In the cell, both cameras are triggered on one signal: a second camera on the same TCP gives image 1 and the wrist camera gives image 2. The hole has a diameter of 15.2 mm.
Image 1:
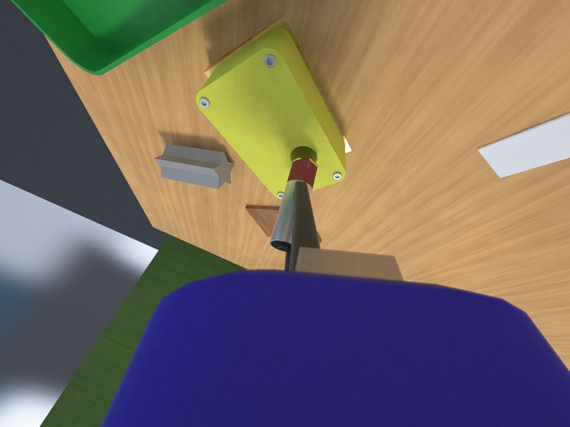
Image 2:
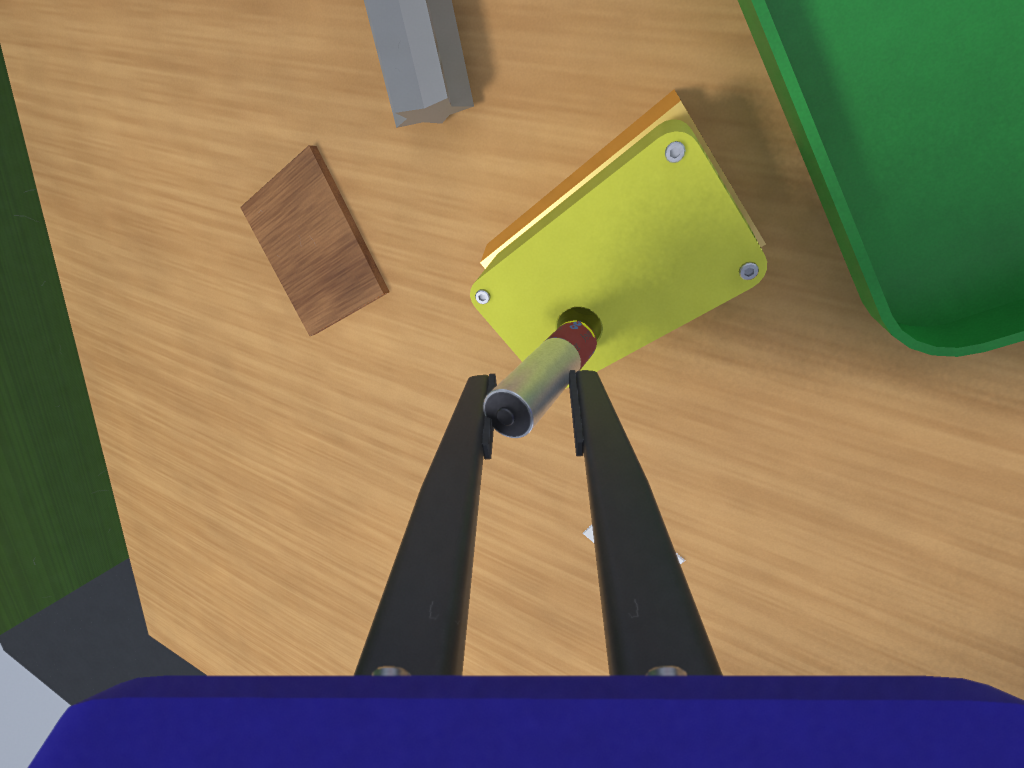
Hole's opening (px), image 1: (303, 157)
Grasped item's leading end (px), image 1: (305, 165)
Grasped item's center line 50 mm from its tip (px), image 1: (283, 246)
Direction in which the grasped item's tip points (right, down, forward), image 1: [0.24, -0.86, 0.45]
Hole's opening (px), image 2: (578, 328)
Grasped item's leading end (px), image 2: (576, 340)
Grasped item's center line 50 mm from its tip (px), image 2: (507, 415)
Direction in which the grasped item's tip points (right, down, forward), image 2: [0.45, -0.45, 0.77]
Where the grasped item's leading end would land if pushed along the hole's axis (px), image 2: (578, 331)
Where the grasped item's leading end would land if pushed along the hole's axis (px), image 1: (305, 158)
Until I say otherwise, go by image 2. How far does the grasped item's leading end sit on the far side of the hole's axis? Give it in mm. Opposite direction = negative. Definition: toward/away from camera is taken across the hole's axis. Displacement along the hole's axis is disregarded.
1.3
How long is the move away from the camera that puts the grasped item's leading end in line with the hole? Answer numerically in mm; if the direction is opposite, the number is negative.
-1.3
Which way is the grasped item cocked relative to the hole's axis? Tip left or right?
Right
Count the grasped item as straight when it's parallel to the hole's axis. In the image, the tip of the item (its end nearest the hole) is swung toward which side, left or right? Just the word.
right
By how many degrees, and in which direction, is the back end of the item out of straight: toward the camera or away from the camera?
2.1°, toward the camera
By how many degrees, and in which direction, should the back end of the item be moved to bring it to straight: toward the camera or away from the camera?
2.1°, away from the camera
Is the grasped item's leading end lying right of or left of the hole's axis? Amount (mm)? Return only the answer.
Right, 0.3 mm
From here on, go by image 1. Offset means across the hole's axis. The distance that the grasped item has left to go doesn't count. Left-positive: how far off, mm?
-1.4 mm
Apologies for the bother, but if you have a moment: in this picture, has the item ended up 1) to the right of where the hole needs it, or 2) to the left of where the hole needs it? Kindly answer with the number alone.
1
